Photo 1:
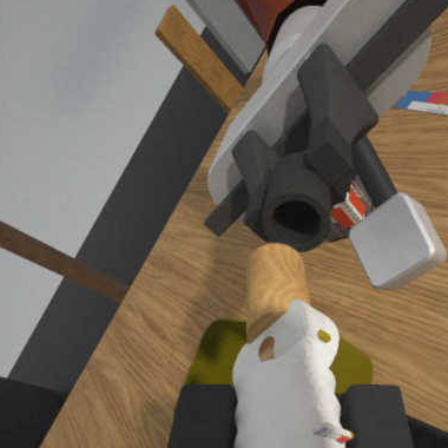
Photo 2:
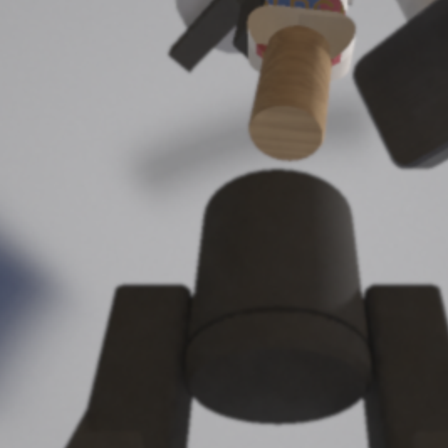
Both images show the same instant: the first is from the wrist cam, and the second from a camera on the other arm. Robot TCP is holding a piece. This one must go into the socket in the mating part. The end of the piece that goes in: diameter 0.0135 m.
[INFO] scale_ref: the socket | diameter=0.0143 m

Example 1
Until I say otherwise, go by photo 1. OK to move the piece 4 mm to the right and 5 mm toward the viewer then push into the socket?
Not yet. That move goes the wrong way. Tilt the piece's tail end 9 deg to the left and 2 deg away from the viewer, pivoting on its leading end. Shift the piece 4 mm to the right and 5 mm away from the viewer. Then guide it straight in.
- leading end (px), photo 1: (275, 267)
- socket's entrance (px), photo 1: (295, 224)
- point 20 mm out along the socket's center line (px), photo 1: (290, 268)
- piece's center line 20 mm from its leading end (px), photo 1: (280, 329)
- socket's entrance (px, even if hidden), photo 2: (277, 223)
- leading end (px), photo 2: (285, 135)
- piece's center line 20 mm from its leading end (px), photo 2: (297, 63)
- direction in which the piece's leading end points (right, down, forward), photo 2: [-0.12, 0.83, -0.54]
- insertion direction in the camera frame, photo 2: [0.00, 0.78, -0.63]
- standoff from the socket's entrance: 26 mm
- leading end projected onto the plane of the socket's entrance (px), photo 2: (287, 251)
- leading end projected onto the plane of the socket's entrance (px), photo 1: (284, 207)
